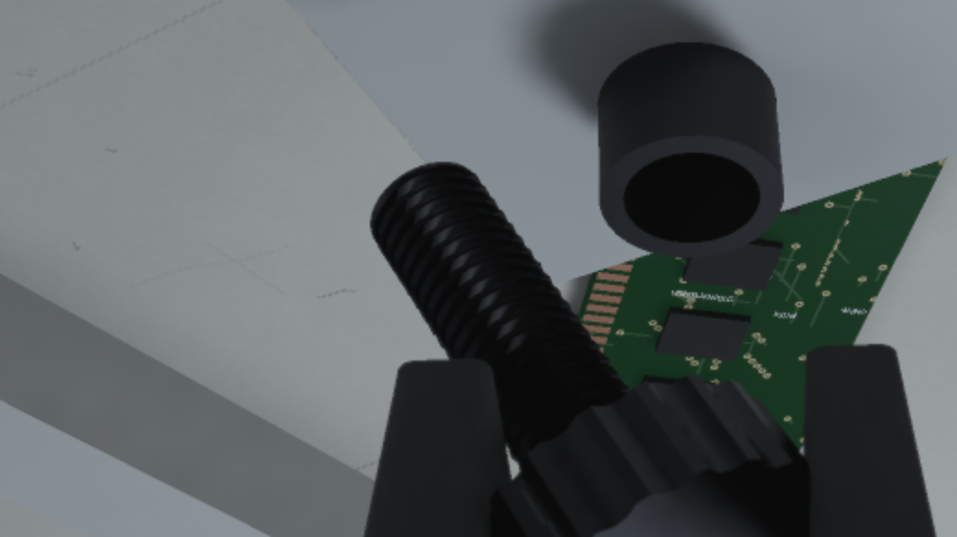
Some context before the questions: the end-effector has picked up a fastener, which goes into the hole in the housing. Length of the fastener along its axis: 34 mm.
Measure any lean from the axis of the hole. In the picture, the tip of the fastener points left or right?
left
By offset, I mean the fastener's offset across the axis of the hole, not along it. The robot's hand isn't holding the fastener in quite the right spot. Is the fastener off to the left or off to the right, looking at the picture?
It's off to the left.
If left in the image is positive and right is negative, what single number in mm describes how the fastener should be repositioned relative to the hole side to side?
-18 mm
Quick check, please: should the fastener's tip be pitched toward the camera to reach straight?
Yes
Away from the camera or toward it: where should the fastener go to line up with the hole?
Away from it
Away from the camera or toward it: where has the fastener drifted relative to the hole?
Toward it
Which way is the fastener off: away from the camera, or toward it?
toward
